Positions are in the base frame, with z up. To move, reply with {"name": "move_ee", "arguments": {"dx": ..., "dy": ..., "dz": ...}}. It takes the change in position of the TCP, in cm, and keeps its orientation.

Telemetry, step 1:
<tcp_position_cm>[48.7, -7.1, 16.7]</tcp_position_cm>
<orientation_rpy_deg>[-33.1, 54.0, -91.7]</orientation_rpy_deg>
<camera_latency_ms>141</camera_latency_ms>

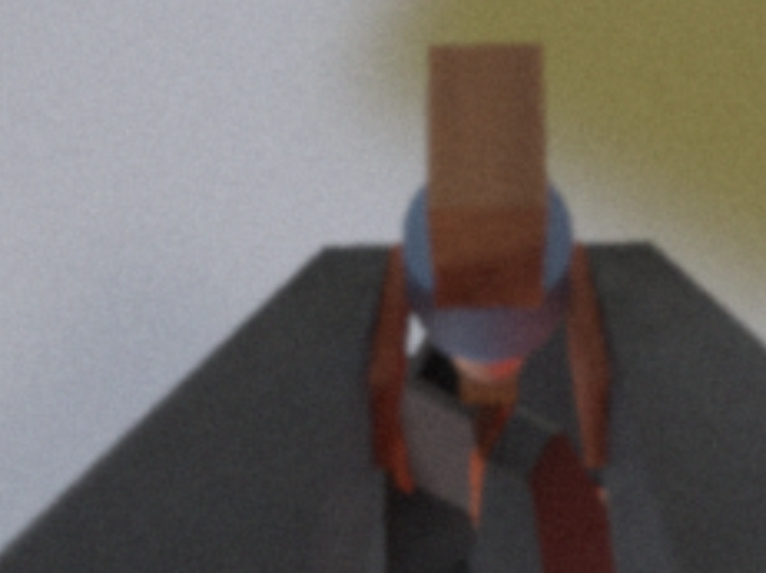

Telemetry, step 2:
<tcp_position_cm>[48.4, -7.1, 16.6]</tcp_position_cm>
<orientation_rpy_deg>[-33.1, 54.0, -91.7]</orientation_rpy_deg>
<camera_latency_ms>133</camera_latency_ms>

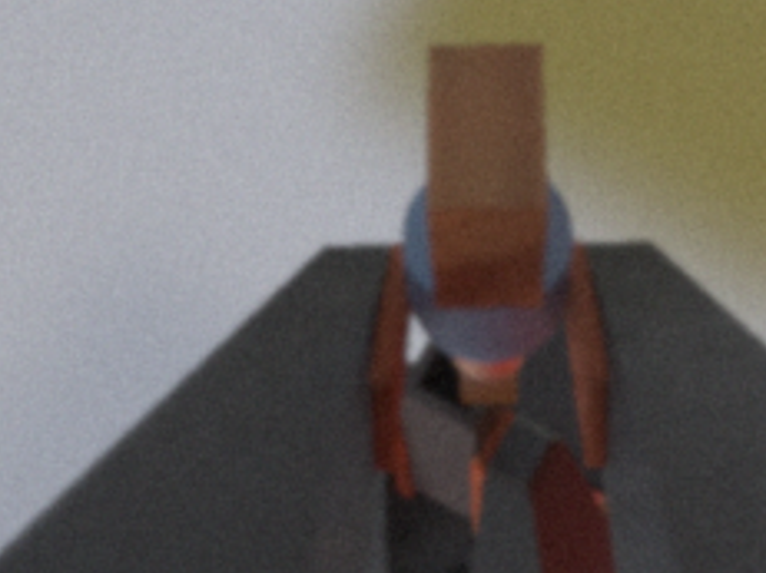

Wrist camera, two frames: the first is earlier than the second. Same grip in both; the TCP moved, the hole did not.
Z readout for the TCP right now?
16.6 cm
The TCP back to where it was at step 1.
{"name": "move_ee", "arguments": {"dx": 0.3, "dy": 0.0, "dz": 0.1}}
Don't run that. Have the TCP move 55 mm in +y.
{"name": "move_ee", "arguments": {"dx": 0.0, "dy": 5.5, "dz": 0.0}}
